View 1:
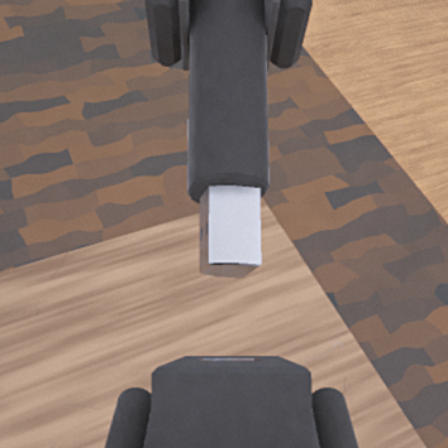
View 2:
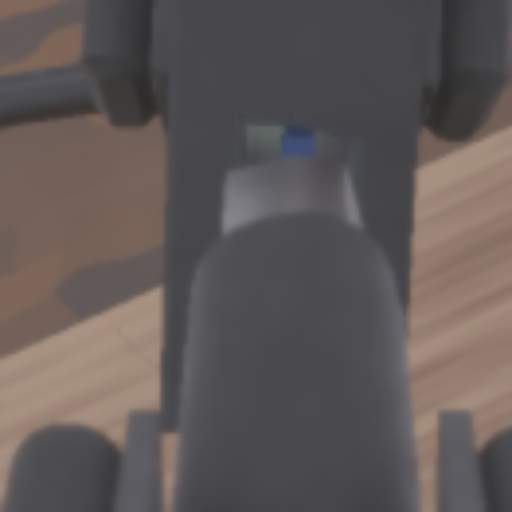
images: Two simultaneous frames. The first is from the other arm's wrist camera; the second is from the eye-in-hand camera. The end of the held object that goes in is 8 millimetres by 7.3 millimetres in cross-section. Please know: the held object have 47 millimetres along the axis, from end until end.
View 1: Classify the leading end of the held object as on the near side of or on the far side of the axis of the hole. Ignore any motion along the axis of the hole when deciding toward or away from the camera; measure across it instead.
near side
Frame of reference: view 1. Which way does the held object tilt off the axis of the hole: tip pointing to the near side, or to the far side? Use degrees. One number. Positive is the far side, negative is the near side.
-8
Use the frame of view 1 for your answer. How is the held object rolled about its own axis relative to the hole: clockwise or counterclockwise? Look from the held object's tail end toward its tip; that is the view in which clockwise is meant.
counterclockwise
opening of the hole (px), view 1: (228, 359)
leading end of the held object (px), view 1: (228, 271)
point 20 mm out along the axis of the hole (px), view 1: (228, 224)
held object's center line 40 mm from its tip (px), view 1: (227, 32)
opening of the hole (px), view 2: (296, 185)
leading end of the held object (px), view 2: (299, 212)
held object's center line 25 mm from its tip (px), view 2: (299, 439)
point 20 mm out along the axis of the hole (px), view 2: (296, 291)
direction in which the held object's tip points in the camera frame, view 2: [0.01, -0.36, 0.93]
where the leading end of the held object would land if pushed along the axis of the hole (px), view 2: (299, 151)
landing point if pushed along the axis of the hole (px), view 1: (228, 360)
